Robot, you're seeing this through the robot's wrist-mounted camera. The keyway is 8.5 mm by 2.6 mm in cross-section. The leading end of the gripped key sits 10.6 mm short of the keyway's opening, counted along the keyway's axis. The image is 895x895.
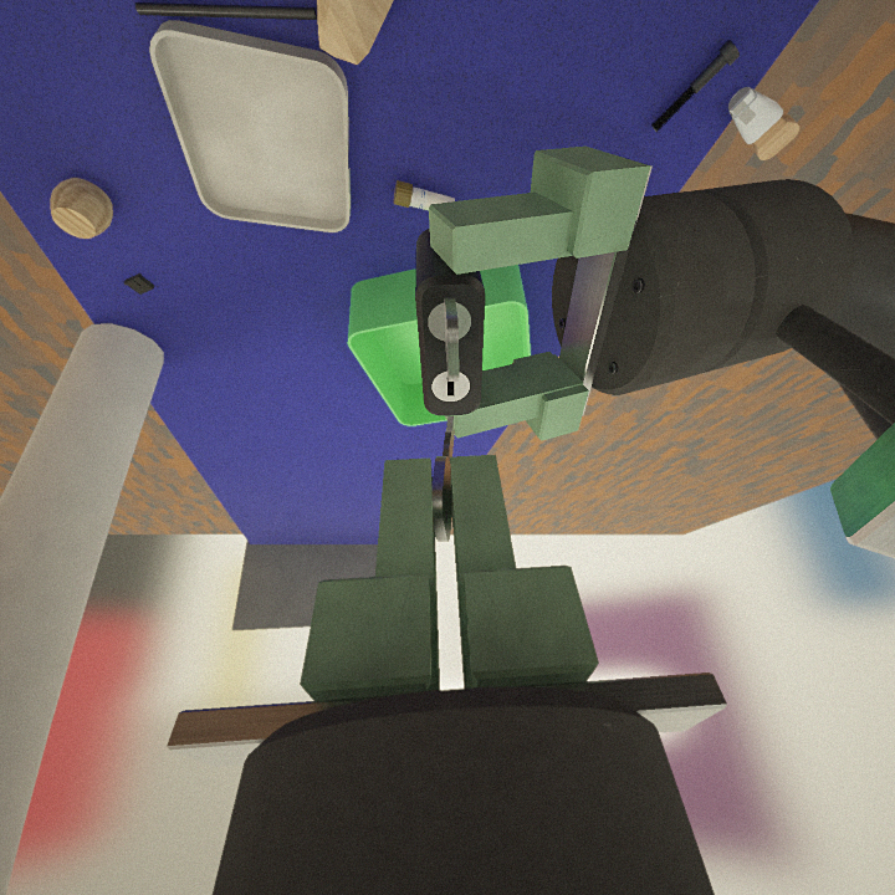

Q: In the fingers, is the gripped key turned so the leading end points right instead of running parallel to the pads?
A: yes

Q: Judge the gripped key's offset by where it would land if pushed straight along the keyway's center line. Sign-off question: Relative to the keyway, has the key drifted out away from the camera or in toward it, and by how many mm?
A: Out away from the camera, 6.4 mm

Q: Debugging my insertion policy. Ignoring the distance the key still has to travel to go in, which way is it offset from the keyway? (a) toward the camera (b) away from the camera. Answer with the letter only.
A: b

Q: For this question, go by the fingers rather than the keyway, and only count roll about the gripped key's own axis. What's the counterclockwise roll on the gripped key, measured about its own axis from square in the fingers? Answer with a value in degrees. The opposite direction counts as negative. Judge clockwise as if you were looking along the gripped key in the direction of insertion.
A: 5

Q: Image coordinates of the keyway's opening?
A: (450, 386)

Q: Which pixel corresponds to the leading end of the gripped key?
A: (451, 419)

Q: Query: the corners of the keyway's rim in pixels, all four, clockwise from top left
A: (447, 377), (454, 376), (454, 395), (447, 396)

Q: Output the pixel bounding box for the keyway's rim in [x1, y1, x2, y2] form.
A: [447, 376, 454, 396]

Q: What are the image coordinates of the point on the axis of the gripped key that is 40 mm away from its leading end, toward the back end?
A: (441, 510)

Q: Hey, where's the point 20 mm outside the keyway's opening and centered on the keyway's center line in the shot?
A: (454, 423)

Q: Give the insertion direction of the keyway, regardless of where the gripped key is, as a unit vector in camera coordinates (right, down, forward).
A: [-0.06, -0.70, 0.71]

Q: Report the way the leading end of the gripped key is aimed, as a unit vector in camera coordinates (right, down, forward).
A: [0.06, -0.70, 0.71]

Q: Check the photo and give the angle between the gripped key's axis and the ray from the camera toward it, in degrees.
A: 42°

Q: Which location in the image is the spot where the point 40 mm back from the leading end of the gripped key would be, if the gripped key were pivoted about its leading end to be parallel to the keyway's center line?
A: (458, 510)

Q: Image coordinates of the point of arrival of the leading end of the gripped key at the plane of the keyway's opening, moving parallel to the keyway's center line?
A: (449, 400)
